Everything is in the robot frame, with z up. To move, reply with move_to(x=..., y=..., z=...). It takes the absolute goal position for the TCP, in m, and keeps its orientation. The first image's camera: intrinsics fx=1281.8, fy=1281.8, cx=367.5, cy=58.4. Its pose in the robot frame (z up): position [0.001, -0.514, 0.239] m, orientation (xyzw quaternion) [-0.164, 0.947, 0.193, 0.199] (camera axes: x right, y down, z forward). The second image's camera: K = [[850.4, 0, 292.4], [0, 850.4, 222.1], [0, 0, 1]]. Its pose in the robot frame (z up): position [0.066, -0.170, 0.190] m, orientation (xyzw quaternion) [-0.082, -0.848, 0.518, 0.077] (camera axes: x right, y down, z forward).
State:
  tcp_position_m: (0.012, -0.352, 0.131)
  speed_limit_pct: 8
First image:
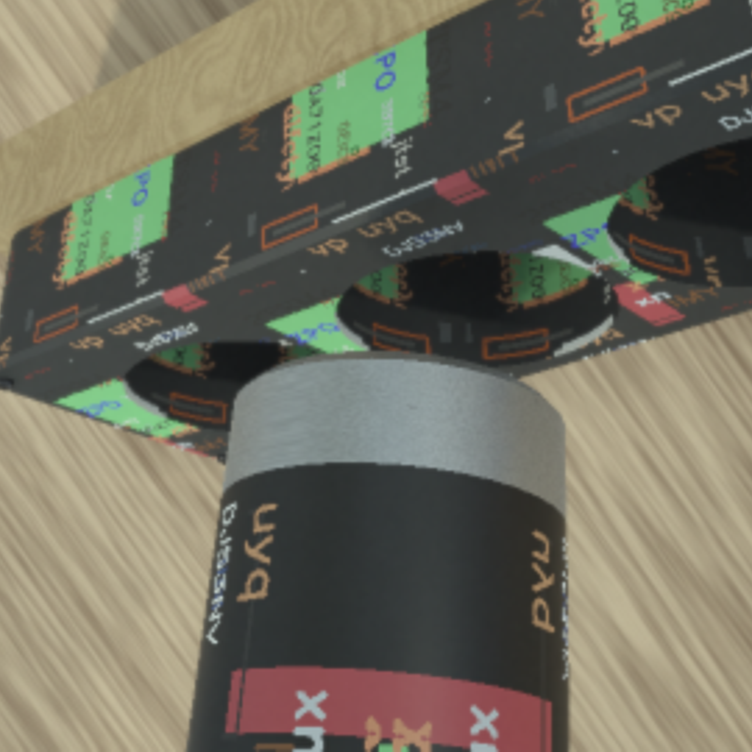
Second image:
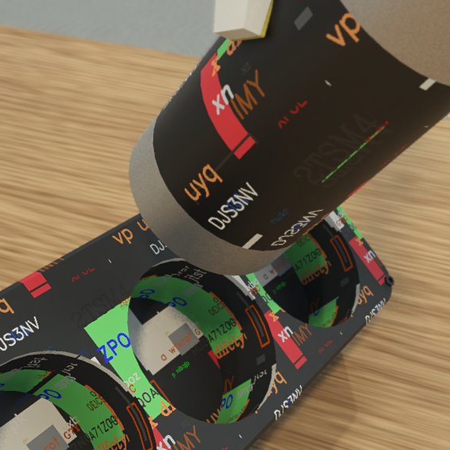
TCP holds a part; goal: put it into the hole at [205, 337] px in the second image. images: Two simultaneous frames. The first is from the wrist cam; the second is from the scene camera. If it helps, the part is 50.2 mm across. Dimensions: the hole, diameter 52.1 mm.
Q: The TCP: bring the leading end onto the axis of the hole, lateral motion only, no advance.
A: move_to(x=0.000, y=-0.332, z=0.110)
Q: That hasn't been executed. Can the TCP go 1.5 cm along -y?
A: move_to(x=0.012, y=-0.367, z=0.131)
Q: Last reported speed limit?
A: 8%
